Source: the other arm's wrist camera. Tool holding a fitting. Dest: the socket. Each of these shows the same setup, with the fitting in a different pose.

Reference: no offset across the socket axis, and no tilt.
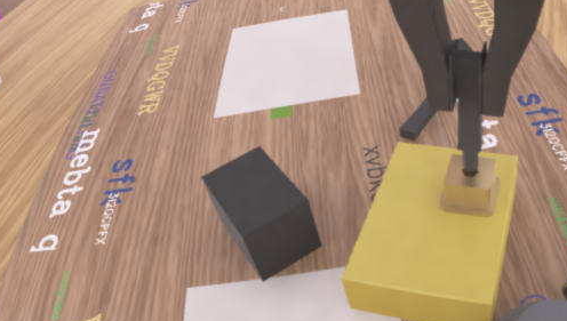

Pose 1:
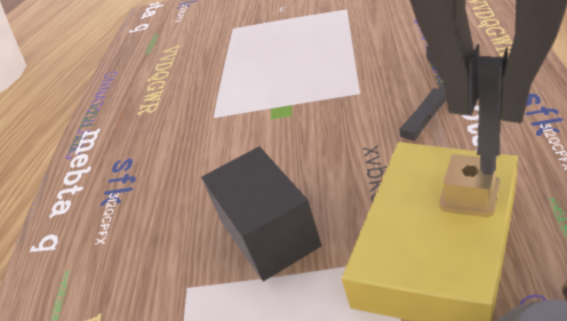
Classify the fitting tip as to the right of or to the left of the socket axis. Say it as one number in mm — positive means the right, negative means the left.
+6.8
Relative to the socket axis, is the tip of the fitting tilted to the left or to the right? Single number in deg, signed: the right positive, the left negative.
-0.1
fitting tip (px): (487, 170)

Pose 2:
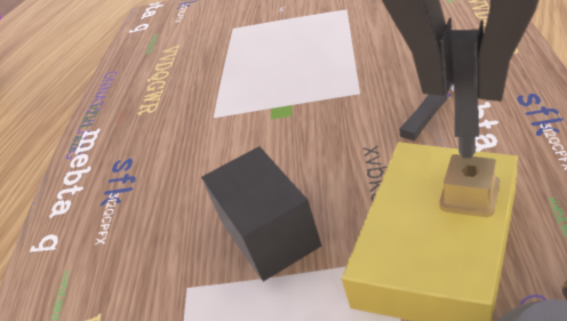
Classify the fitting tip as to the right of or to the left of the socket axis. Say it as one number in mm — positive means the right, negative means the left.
-1.2
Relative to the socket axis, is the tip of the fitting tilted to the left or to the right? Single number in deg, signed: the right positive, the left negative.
+0.2
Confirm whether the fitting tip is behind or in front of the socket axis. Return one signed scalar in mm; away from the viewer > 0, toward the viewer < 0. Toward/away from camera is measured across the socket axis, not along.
-5.6
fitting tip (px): (467, 153)

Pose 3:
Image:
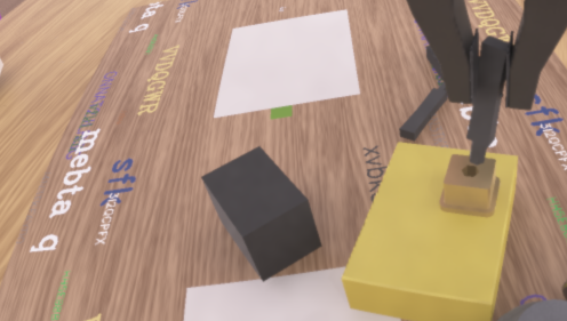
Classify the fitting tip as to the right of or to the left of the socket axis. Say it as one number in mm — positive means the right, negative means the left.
+2.3
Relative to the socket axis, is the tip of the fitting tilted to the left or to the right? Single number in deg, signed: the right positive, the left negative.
-7.4
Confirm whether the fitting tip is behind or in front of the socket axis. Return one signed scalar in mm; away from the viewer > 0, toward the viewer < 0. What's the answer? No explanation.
-5.2
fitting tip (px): (476, 159)

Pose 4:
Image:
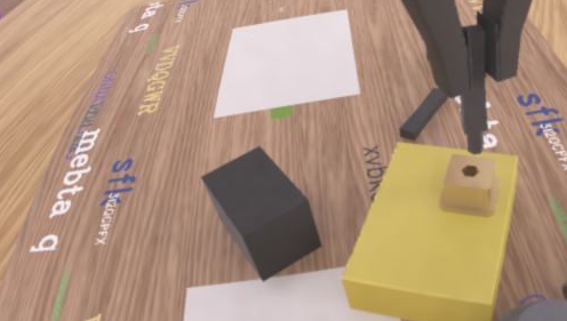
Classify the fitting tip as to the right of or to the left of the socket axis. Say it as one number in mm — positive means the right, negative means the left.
+2.0
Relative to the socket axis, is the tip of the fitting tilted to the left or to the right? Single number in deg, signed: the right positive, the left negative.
+2.5
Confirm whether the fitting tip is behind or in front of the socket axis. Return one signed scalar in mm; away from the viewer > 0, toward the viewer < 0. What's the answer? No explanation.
-0.1
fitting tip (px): (475, 150)

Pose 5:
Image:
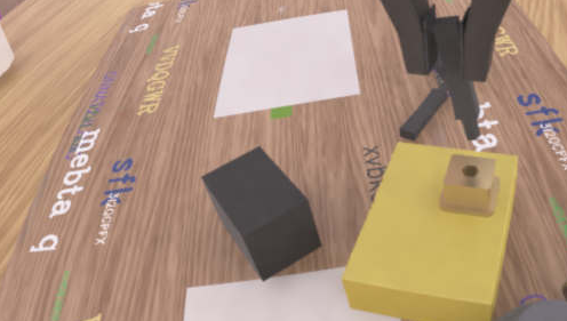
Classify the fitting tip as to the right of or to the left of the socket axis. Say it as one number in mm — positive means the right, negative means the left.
+1.0
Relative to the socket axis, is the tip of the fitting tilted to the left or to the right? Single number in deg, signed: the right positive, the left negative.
+10.6
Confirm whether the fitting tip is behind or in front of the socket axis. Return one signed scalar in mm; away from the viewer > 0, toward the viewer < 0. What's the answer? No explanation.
+6.9
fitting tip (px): (473, 136)

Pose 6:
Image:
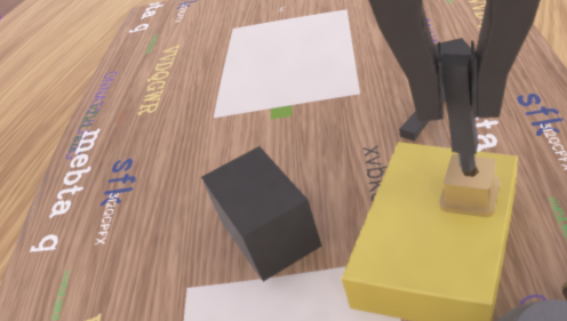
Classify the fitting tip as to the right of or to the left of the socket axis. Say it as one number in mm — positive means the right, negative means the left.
-1.0
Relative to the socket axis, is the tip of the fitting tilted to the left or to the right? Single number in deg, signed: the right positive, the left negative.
+4.2
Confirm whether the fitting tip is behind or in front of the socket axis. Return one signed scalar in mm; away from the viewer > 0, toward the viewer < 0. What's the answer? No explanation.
-6.0
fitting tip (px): (467, 166)

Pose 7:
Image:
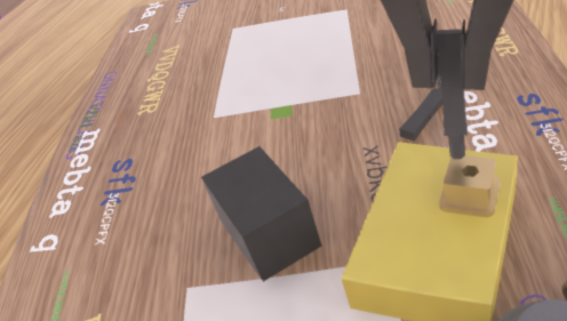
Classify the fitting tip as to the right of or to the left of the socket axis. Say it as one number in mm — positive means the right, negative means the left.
-4.8
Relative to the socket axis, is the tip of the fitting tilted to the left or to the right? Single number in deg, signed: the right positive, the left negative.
+2.6
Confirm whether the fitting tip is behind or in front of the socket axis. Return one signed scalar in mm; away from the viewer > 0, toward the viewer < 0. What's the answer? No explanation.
+4.6
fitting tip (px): (457, 156)
